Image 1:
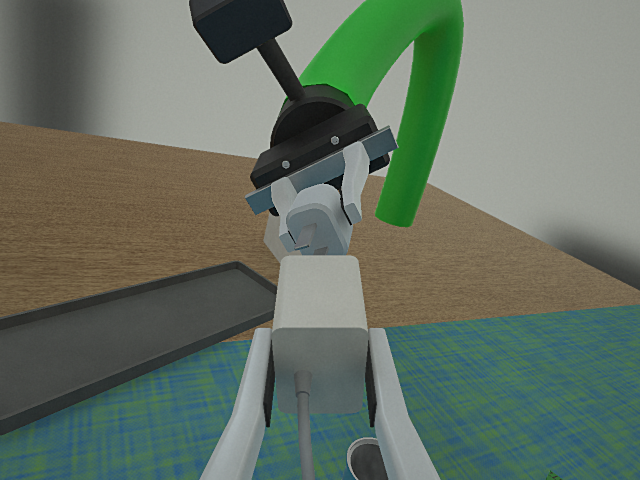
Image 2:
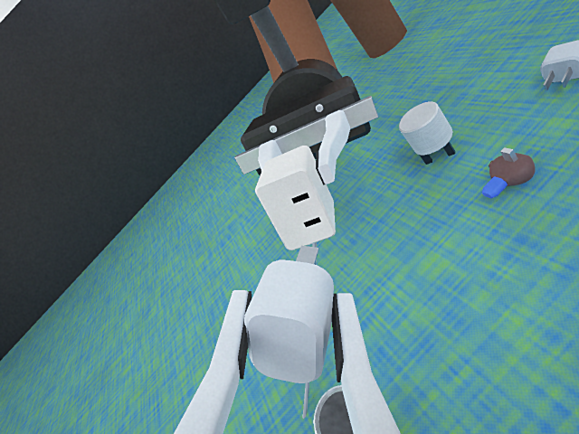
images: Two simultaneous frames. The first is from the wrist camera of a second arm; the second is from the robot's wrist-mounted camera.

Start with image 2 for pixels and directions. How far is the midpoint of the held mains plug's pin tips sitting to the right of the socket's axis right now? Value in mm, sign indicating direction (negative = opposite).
3
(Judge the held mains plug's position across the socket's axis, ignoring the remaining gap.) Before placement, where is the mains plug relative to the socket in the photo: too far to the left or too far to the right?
It's too far to the right.
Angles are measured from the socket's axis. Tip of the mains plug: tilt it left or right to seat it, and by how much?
Left by 9°
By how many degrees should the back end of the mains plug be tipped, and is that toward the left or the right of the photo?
9°, toward the right.
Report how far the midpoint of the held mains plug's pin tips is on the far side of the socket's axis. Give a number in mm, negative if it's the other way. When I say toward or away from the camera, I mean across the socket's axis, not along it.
5
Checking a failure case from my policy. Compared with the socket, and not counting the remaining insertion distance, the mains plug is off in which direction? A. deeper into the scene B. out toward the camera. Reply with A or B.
A
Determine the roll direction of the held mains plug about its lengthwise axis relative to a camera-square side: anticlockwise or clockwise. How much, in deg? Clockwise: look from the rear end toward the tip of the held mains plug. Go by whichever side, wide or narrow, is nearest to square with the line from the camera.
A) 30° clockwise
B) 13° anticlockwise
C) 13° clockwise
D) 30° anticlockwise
B
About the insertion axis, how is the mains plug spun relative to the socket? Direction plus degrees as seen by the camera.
CW 24°
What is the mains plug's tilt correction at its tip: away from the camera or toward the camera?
The tip needs 5° away from the camera.
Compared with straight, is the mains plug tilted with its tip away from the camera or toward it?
It's tilted with its tip toward the camera.
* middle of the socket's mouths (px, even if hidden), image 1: (305, 298)
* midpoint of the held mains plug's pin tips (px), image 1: (308, 260)
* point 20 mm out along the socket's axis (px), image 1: (307, 263)
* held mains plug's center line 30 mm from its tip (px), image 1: (321, 223)
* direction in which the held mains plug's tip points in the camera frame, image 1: [-0.18, 0.54, -0.82]
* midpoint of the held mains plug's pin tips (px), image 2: (310, 261)
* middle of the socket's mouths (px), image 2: (306, 210)
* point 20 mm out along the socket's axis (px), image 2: (304, 234)
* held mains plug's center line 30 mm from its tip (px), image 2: (290, 323)
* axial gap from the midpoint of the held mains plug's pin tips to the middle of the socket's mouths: 30 mm
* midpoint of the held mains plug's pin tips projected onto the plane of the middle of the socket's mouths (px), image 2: (312, 221)
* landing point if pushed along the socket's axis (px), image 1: (306, 312)
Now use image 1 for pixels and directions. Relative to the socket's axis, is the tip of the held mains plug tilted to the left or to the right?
left
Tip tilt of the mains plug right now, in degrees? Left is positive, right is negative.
+11°
